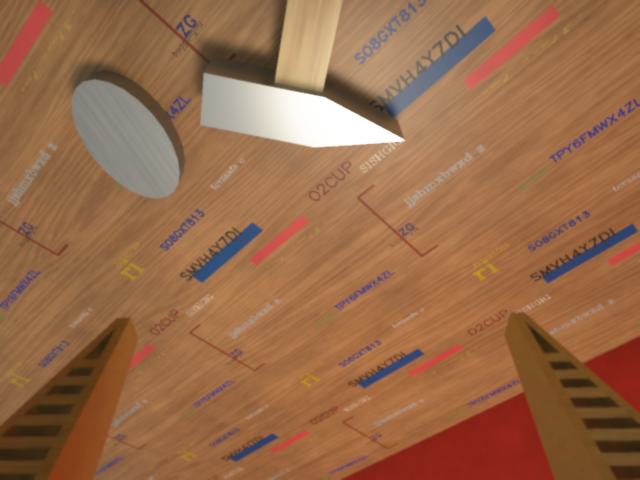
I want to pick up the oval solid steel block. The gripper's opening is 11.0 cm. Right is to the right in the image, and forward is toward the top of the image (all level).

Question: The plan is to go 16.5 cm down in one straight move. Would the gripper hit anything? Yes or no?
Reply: Yes
